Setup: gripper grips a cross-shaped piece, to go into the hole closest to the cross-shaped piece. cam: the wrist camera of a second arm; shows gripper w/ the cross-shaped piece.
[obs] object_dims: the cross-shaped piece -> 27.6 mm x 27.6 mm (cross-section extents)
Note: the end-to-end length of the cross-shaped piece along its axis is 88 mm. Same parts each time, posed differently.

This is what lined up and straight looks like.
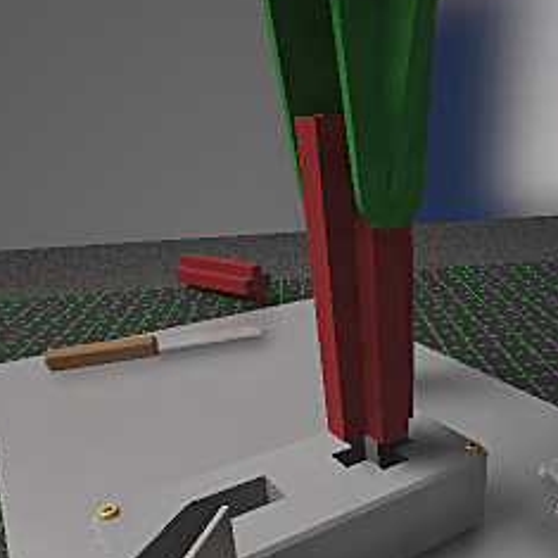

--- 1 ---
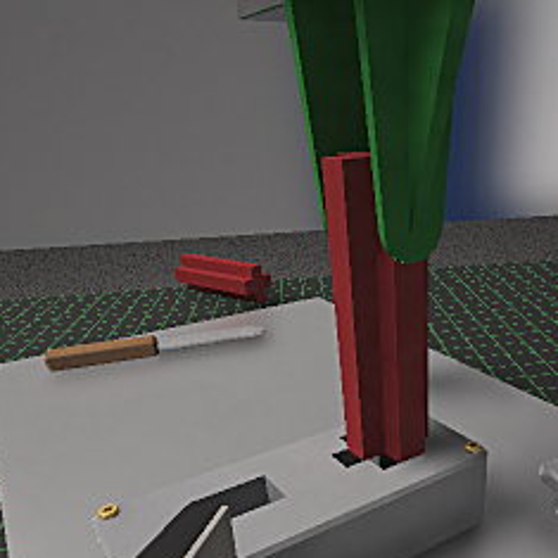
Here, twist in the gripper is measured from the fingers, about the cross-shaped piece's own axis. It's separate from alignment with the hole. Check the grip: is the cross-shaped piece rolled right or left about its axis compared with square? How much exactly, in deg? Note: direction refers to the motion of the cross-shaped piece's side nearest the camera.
0°
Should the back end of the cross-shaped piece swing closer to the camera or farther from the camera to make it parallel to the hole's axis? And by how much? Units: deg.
0°
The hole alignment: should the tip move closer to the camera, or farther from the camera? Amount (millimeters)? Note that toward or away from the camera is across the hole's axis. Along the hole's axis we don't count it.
closer, 3.2 mm
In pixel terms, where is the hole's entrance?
x=373, y=448

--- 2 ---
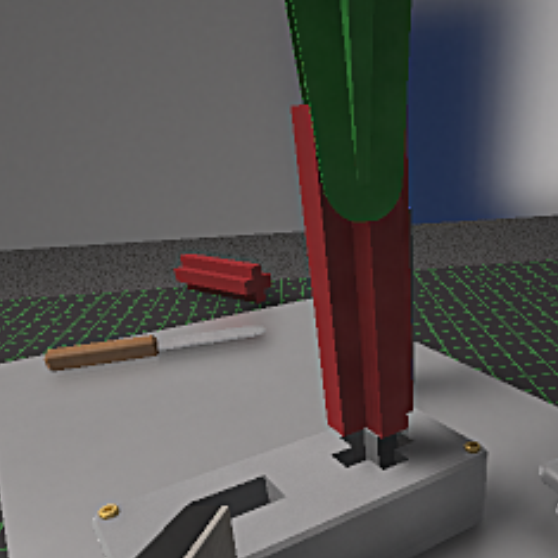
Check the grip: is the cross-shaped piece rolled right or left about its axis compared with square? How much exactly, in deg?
right, 26°
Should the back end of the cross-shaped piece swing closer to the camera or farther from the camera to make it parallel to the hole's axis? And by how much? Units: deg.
0°
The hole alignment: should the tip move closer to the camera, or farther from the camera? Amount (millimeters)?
0.0 mm
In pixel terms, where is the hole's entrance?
x=373, y=448

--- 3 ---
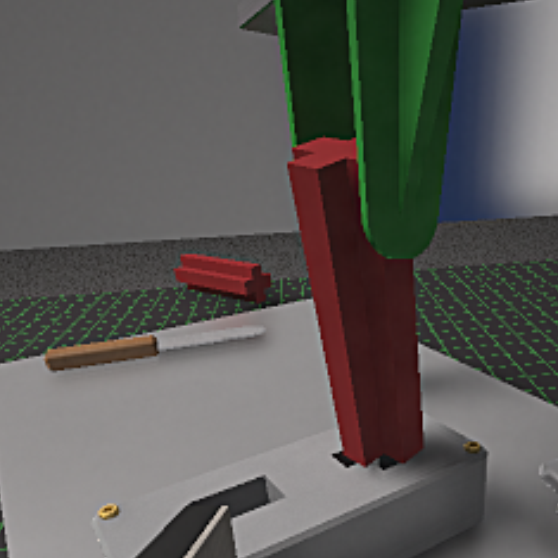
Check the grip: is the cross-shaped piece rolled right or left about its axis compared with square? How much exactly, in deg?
right, 12°
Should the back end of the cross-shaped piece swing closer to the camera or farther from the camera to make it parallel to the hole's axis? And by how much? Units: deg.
farther, 11°
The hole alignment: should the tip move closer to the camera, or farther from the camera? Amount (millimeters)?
farther, 2.0 mm
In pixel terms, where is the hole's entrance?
x=373, y=448

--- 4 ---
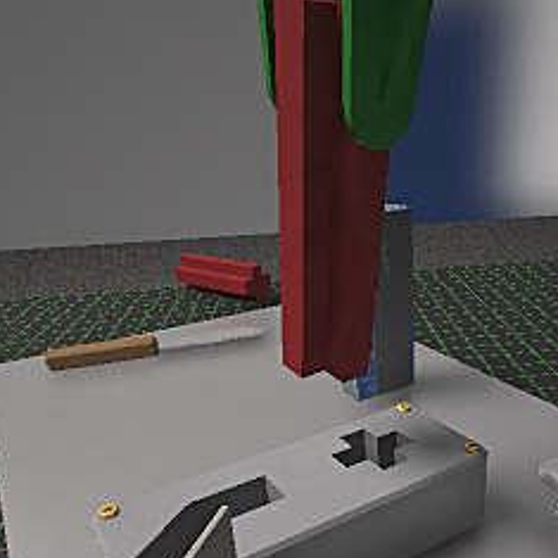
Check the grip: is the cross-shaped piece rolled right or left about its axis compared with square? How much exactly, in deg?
0°
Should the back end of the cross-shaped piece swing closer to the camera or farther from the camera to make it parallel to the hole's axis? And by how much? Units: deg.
farther, 9°
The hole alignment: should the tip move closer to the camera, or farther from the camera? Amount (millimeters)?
closer, 4.5 mm
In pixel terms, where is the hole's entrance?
x=373, y=448

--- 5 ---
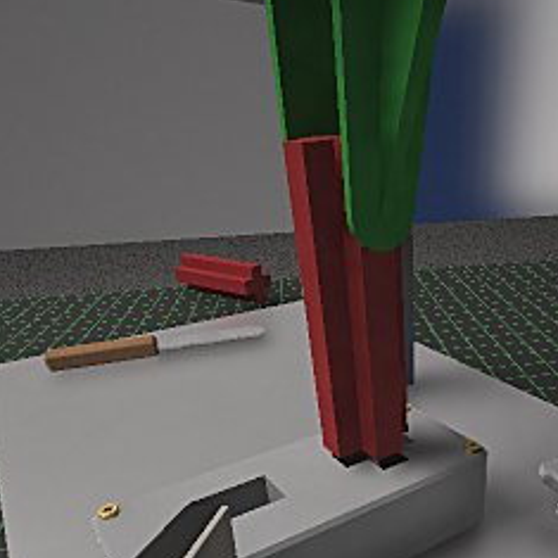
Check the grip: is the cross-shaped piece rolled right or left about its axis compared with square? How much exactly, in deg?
0°
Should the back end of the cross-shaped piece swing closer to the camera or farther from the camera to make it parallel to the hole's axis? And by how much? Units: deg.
0°
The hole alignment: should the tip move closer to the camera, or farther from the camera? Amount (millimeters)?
farther, 1.3 mm
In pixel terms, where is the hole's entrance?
x=373, y=448

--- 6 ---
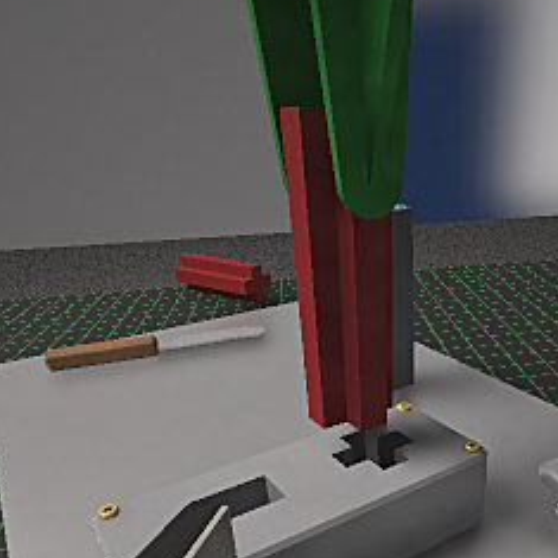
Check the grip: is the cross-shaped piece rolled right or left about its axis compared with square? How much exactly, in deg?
0°
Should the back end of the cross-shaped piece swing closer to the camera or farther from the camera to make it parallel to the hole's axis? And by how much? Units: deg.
0°
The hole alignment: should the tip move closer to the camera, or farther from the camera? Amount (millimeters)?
closer, 6.5 mm
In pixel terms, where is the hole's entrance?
x=373, y=448

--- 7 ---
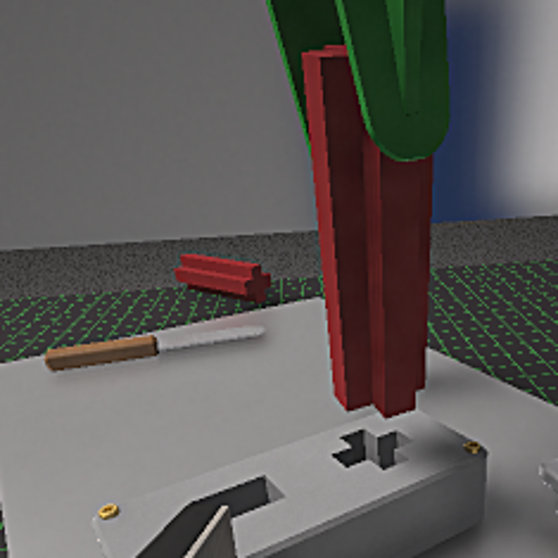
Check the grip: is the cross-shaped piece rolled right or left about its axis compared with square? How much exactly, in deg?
left, 1°
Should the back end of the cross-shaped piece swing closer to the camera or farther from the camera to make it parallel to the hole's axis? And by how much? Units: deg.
farther, 9°
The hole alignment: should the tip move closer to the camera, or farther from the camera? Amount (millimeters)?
farther, 2.3 mm
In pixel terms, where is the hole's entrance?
x=373, y=448
